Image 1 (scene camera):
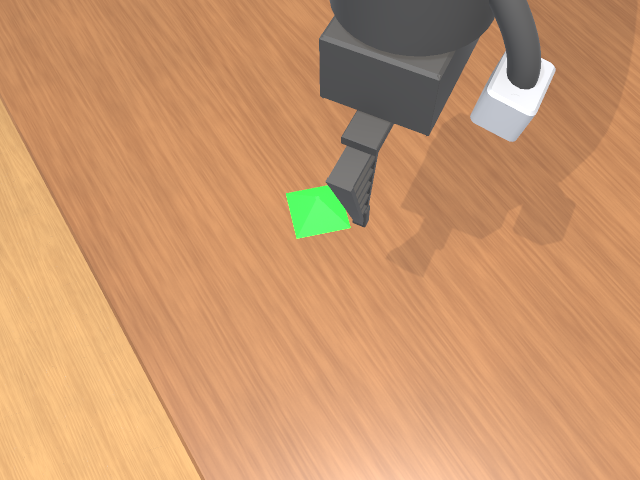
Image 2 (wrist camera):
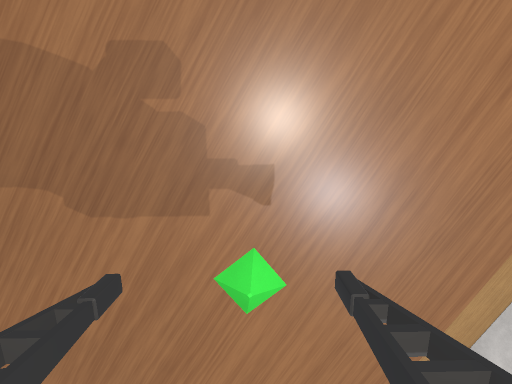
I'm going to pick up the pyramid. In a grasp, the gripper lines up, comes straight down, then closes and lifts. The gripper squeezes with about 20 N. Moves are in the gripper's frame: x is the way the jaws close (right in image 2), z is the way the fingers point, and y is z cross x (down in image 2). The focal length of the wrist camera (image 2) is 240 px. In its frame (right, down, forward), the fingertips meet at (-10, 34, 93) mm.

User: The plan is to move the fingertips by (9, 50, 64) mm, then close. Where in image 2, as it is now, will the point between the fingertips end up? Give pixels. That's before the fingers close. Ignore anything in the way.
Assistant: (253, 293)

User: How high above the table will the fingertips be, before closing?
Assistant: 9 mm

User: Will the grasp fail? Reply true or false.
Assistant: true
